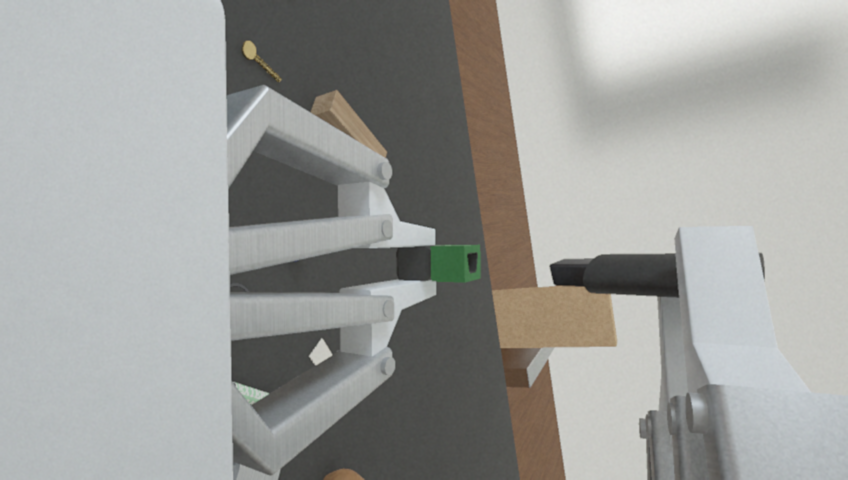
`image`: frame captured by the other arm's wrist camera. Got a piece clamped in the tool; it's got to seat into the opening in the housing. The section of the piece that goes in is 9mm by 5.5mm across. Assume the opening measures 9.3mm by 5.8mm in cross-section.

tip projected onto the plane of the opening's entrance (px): (446, 270)
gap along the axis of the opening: 28.6 mm
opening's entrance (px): (472, 262)
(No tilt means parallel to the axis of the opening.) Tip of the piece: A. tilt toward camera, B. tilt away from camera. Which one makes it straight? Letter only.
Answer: A
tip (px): (557, 272)
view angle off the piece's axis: 66°
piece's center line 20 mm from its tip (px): (649, 274)
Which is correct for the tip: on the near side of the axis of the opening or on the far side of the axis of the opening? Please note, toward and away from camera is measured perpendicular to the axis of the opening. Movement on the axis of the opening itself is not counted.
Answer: near side
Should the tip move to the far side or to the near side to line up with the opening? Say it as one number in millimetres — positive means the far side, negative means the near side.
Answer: 20.5
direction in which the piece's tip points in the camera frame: [-0.75, 0.03, 0.66]
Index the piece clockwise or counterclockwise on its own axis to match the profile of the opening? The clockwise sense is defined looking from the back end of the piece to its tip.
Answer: clockwise
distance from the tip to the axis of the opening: 20.6 mm
